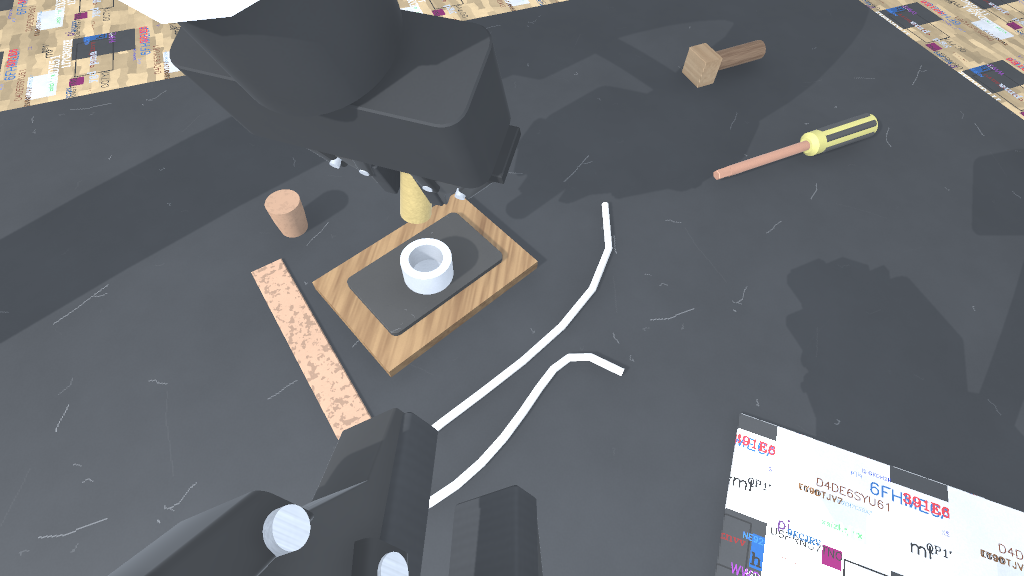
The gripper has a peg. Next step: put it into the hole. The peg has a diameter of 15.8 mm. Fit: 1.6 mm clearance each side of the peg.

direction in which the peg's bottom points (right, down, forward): [-0.16, 0.61, 0.77]
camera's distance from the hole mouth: 30.2 cm

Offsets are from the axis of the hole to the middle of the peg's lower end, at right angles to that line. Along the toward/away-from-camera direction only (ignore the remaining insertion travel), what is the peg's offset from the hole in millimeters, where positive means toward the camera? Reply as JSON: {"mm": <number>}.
{"mm": -5.9}

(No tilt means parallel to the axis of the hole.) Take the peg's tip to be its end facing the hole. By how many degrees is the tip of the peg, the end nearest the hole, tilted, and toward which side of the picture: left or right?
8° to the left

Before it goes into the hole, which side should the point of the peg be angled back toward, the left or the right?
It should be angled back toward the right.
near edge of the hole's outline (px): x=428, y=271
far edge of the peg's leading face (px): x=414, y=205
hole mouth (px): x=425, y=258
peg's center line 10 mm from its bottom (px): x=416, y=200

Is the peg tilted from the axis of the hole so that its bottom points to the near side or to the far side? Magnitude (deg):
3° to the near side
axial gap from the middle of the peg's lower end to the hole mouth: 29.6 mm

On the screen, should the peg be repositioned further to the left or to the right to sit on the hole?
It should be repositioned further to the right.
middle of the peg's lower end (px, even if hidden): x=415, y=214
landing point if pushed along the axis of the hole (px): x=422, y=250
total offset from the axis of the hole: 6.0 mm
